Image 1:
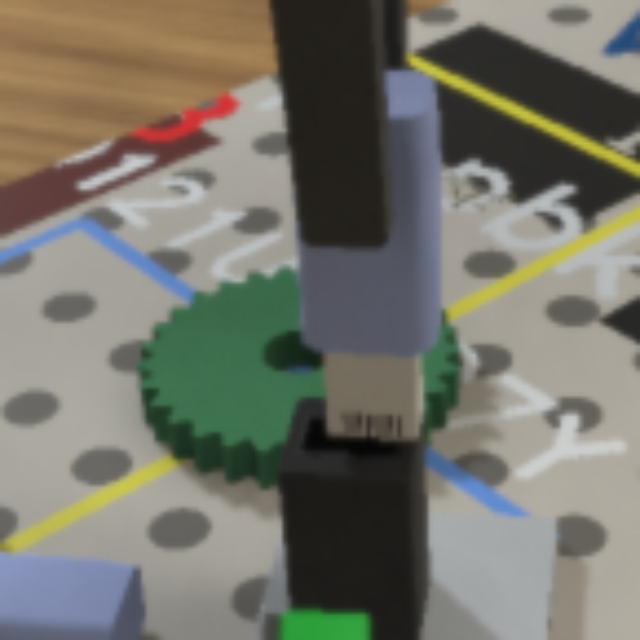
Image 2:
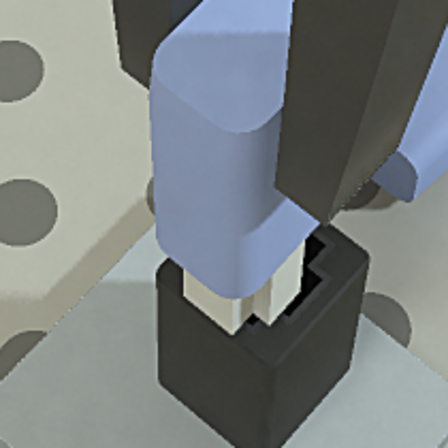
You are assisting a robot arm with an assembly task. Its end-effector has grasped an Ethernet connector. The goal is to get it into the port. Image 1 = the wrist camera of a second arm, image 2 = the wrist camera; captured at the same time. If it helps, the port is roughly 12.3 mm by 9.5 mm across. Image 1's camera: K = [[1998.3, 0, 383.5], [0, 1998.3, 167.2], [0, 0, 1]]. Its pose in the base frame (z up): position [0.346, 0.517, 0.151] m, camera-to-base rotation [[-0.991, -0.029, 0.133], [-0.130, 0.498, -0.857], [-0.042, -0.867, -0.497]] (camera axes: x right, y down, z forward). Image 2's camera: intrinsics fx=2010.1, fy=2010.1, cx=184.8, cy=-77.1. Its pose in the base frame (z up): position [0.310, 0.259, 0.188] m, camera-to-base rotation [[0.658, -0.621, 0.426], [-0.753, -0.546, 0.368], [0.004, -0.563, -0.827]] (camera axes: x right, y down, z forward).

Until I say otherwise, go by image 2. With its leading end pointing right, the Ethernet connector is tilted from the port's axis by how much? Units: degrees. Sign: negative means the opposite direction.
1
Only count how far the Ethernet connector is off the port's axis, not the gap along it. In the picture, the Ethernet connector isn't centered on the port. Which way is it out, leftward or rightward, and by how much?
Leftward, 1.9 mm
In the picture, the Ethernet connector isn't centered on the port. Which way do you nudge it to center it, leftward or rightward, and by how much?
Rightward, 1.9 mm
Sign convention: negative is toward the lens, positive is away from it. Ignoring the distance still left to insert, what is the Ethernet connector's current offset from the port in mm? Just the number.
-2.7
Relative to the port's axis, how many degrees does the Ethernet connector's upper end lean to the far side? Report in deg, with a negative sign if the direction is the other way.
-1
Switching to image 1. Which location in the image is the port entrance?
(351,436)
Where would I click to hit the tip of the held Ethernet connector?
(376,423)
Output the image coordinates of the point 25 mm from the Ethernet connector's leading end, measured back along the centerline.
(370,261)
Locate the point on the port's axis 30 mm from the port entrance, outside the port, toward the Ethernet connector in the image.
(339,241)
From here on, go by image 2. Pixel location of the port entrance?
(263,264)
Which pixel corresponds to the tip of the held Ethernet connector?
(244,277)
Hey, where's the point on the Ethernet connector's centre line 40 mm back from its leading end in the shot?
(250,92)
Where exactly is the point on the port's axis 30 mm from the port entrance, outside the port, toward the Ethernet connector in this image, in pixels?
(274,129)
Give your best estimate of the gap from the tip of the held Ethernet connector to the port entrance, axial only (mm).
2.3 mm
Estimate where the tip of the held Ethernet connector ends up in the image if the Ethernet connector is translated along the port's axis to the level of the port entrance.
(243,286)
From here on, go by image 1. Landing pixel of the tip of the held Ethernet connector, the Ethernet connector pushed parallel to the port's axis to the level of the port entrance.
(376,437)
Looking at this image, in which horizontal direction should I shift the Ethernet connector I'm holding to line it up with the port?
To the left.
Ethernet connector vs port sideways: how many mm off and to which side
3.3 mm, right
